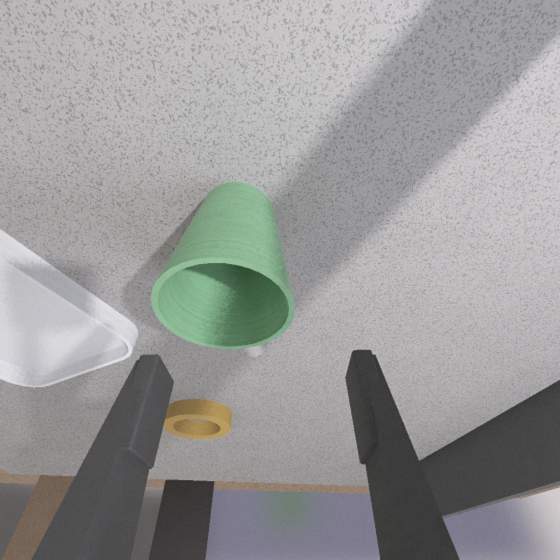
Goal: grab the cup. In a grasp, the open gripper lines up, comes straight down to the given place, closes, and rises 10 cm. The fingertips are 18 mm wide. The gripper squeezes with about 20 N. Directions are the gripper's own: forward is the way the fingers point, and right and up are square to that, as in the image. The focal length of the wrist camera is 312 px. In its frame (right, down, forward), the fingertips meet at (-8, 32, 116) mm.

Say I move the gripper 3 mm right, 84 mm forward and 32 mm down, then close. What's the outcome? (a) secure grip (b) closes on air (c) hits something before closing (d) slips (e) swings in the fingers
a

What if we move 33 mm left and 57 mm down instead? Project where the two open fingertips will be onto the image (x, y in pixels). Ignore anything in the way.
(134, 427) and (267, 424)

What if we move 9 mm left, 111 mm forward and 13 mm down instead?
(200, 224) and (302, 222)

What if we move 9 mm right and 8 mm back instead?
(186, 387) and (375, 383)

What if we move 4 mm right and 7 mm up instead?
(173, 358) and (361, 354)

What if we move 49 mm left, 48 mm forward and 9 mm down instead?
(98, 292) and (231, 288)

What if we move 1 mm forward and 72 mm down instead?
(205, 434) and (330, 432)

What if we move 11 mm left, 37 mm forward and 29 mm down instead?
(179, 332) and (307, 329)

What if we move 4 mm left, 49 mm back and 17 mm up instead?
(73, 528) and (374, 523)
